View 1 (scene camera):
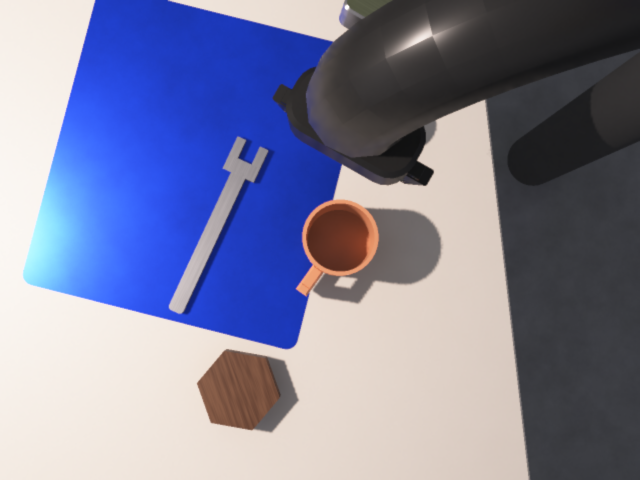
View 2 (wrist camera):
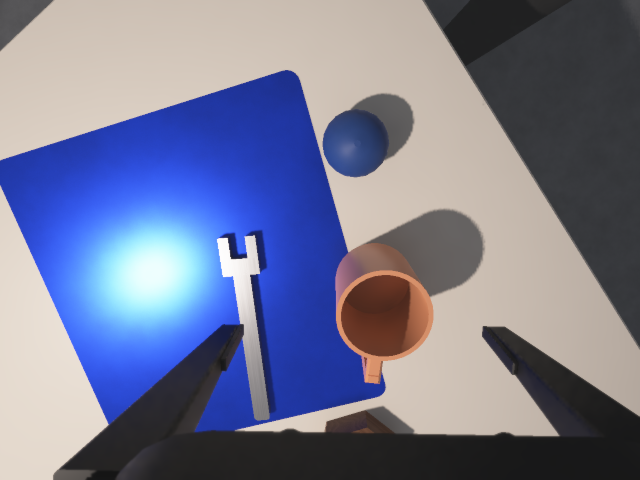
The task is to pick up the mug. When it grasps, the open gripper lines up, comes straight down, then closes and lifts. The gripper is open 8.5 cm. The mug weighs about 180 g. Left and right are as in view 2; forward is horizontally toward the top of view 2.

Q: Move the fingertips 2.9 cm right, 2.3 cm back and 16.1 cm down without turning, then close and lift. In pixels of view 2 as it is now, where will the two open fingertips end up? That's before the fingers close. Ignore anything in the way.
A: (328, 265) and (441, 265)

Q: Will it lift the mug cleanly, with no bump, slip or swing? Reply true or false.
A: false

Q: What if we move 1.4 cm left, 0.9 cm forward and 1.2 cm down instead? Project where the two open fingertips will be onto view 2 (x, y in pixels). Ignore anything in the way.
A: (214, 292) and (436, 293)
